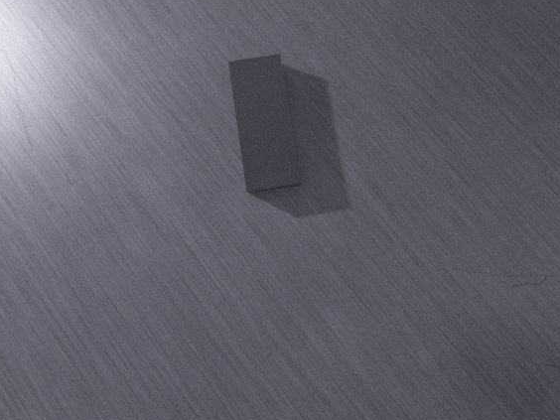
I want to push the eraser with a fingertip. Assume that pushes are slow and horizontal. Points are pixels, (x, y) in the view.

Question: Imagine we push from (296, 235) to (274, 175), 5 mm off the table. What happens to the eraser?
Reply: It slides along with almost no turn.
